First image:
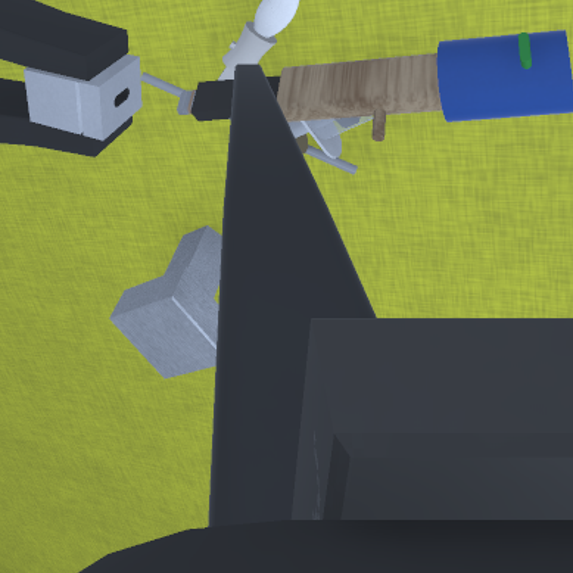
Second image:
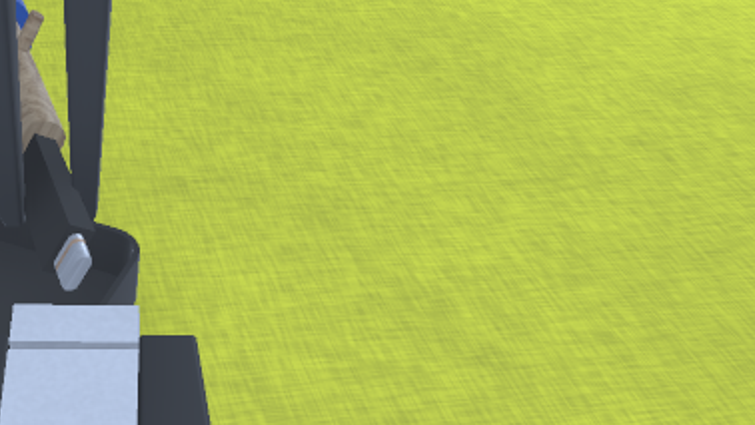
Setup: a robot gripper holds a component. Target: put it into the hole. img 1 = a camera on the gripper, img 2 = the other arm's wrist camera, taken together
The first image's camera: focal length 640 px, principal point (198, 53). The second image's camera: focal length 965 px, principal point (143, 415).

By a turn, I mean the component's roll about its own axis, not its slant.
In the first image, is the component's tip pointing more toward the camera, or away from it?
away

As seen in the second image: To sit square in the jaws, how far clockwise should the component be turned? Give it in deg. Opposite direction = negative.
-31
